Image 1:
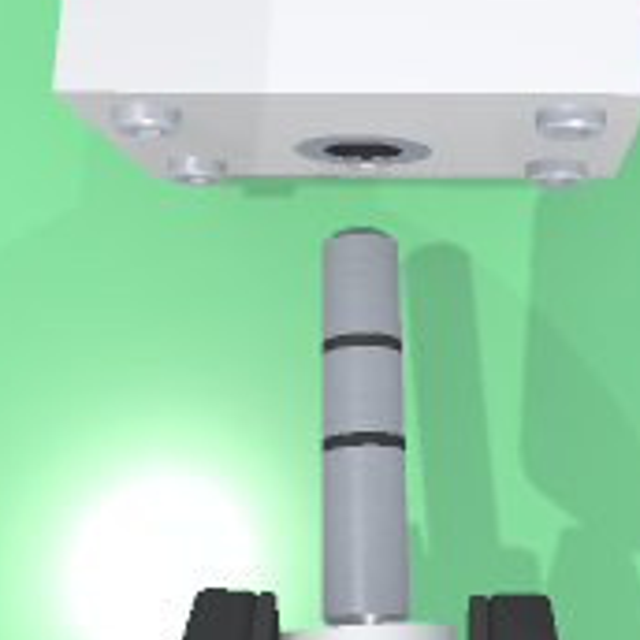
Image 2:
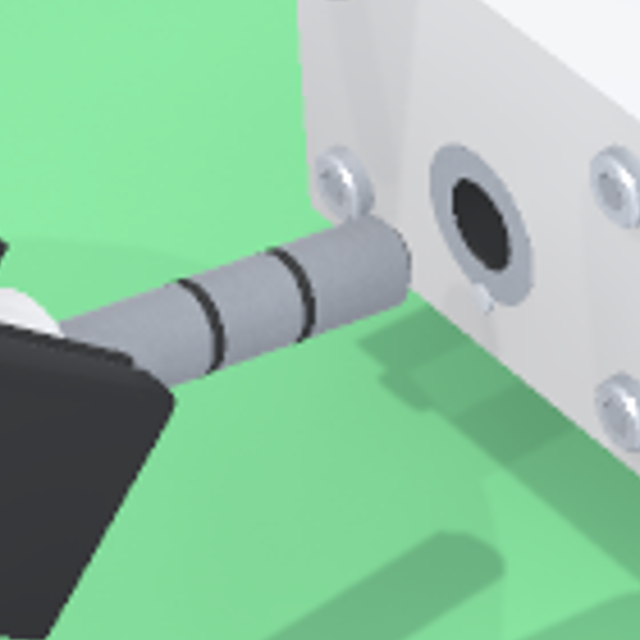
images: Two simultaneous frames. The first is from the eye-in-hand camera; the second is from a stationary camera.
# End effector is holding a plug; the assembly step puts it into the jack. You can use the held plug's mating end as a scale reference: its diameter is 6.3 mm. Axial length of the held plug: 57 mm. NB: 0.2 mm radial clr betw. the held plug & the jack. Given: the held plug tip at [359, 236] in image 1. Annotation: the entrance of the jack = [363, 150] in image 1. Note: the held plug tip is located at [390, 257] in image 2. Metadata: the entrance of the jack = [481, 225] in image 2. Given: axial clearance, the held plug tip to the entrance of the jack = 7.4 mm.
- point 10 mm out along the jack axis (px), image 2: [359, 284]
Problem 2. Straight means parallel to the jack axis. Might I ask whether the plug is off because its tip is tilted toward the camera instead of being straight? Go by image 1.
No
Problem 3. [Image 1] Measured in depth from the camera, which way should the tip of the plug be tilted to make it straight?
Toward the camera
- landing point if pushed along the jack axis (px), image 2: [480, 214]
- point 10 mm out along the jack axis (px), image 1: [359, 269]
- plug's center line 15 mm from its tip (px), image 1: [363, 420]
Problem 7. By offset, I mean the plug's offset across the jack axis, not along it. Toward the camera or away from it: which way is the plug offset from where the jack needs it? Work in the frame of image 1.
Toward
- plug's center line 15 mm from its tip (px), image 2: [213, 320]
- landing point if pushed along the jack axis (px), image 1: [362, 148]
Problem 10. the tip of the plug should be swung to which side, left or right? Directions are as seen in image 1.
right
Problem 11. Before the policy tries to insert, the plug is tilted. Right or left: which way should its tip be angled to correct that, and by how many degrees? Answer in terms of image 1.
Right, 2.5 degrees
